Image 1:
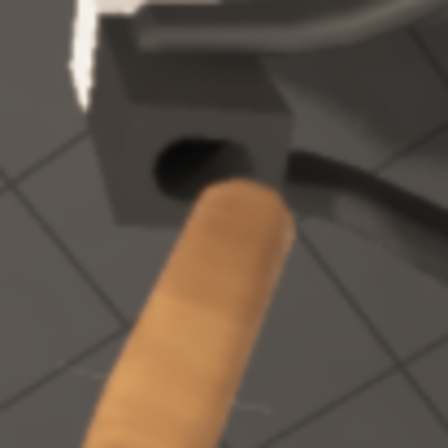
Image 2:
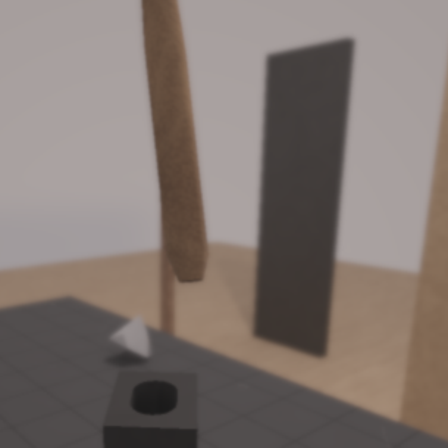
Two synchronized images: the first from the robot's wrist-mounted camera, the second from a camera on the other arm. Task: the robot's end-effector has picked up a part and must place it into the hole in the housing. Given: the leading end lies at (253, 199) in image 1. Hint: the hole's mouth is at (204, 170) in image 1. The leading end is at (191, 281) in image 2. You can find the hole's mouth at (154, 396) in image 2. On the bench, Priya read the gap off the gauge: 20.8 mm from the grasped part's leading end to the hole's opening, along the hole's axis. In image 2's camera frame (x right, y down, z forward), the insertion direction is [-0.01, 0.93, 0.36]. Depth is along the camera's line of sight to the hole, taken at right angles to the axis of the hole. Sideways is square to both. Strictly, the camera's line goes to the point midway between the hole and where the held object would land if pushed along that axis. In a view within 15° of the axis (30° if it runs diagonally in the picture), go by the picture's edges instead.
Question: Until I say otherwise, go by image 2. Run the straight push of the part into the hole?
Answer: Not yet. Swing the part's rear end 7° to the right and 22° nearer to the camera, pivoting on its leading end. Twist it 10° anticlockwise, as seen from its rear end. Move the part 5.7 mm to the left and 0.8 mm further from the camera. Then push it straight in.

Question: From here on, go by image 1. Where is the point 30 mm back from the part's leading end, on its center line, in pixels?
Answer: (179, 372)

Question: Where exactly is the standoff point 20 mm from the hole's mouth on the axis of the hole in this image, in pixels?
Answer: (238, 248)

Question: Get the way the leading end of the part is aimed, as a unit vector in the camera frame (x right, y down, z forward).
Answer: [0.36, -0.44, 0.82]

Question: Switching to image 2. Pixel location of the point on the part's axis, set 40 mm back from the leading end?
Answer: (163, 27)

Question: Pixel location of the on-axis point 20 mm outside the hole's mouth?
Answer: (154, 284)

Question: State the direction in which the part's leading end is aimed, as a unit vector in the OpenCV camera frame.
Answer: [0.11, 0.99, -0.03]

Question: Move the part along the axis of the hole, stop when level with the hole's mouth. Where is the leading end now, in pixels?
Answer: (188, 399)

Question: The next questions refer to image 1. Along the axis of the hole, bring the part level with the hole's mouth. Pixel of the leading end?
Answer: (215, 123)
